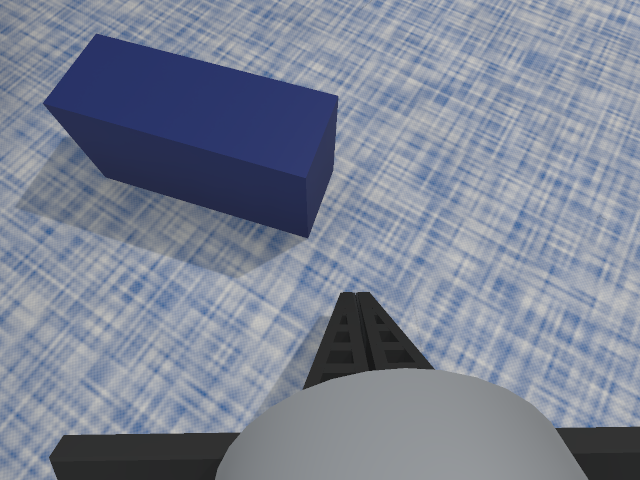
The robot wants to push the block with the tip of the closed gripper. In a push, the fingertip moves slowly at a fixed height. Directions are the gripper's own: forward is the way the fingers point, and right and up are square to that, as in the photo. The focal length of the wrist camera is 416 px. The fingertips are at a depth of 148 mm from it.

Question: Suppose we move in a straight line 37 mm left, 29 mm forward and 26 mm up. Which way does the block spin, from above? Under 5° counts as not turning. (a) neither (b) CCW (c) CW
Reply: b
